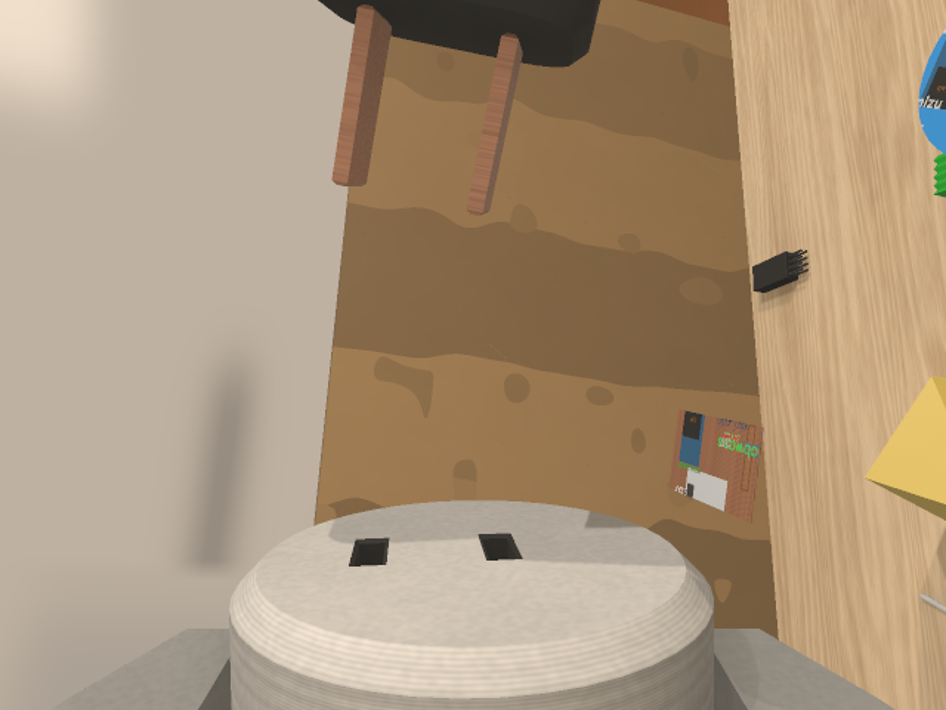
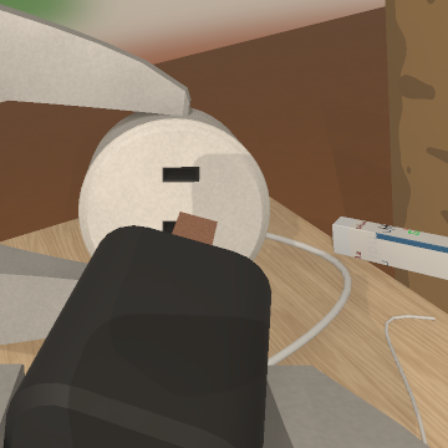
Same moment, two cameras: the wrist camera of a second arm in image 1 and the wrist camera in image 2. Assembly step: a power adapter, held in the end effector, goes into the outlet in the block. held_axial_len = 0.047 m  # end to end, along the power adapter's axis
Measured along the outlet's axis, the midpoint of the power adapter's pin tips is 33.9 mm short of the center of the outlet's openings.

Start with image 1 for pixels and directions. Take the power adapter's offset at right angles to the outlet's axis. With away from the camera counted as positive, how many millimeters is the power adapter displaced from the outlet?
-0.8 mm

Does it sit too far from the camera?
No.
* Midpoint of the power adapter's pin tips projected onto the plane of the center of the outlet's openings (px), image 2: x=177, y=194
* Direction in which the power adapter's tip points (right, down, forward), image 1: [-0.20, 0.95, 0.25]

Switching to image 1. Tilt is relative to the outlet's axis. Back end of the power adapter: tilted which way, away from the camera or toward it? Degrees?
Toward the camera, 14°
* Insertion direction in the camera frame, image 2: [0.03, -0.20, 0.98]
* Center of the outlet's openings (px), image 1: x=435, y=548

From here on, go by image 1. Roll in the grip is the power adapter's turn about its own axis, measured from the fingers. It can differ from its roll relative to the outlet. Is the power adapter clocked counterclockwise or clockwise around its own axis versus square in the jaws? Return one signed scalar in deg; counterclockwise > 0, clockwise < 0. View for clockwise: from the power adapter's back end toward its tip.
-10
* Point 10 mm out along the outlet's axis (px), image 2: x=184, y=215

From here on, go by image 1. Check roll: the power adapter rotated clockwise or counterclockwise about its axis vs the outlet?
Clockwise

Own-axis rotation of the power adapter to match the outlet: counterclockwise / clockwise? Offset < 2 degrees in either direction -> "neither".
Counterclockwise
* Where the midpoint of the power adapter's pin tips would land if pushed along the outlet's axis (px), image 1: x=418, y=551
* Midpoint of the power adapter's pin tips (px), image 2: x=190, y=250
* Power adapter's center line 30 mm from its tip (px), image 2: x=151, y=382
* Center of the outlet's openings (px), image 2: x=180, y=201

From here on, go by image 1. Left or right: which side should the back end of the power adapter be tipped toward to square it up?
Left

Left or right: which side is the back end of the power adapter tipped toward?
Right
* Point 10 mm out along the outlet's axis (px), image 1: x=433, y=447

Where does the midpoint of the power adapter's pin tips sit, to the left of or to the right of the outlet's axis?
Left

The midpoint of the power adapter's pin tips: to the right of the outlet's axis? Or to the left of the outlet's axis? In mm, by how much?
Left, 1.6 mm
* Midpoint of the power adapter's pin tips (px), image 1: x=413, y=199
